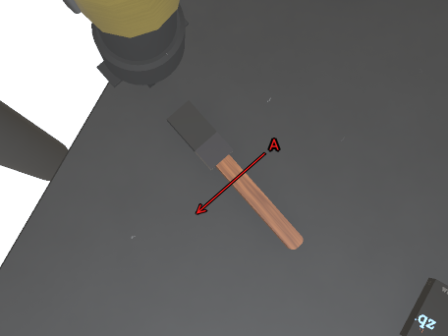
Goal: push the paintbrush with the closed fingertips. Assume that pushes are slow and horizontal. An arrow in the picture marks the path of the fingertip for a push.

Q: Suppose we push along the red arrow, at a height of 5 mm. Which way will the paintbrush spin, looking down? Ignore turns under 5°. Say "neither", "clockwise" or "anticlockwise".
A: clockwise
